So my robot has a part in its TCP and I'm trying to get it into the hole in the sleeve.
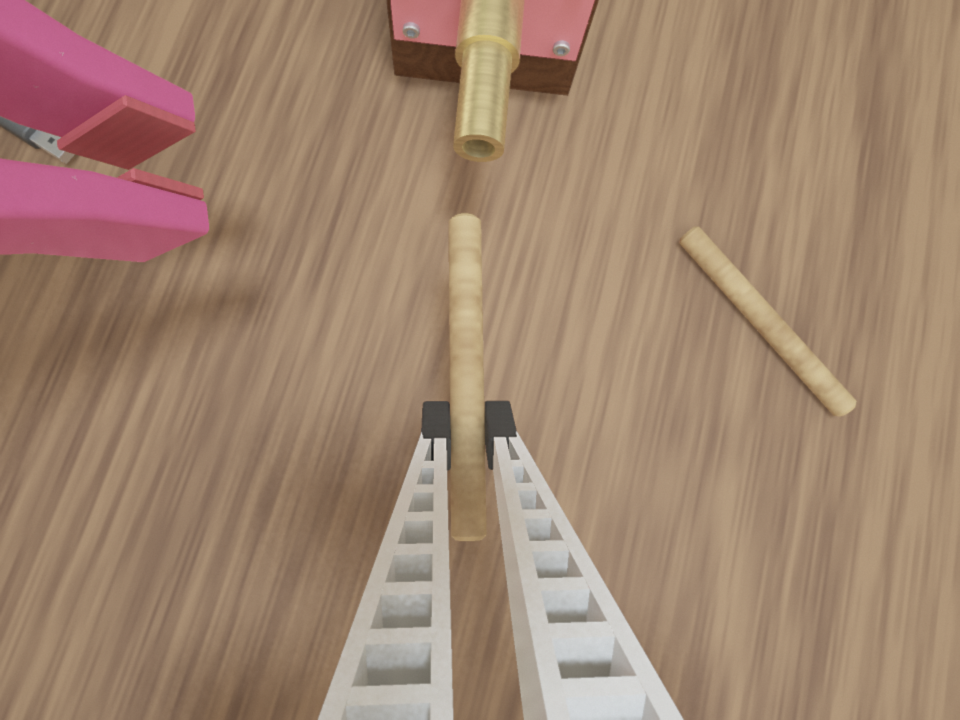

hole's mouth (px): [478, 148]
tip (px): [464, 218]
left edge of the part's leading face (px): [452, 218]
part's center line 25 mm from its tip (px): [466, 316]
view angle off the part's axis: 67.0 deg
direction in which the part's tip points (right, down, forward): [-0.02, -0.98, 0.18]
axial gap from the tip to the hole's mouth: 19.5 mm
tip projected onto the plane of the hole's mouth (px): [471, 147]
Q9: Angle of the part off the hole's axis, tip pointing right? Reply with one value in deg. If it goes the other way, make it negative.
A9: -6.0
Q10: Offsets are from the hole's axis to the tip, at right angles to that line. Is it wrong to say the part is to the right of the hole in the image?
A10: Yes
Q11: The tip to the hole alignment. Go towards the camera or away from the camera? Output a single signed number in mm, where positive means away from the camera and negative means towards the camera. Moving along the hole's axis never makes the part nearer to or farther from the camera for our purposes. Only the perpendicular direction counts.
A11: 0.1
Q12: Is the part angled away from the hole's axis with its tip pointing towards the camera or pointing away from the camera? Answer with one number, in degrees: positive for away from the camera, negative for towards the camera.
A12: -1.4
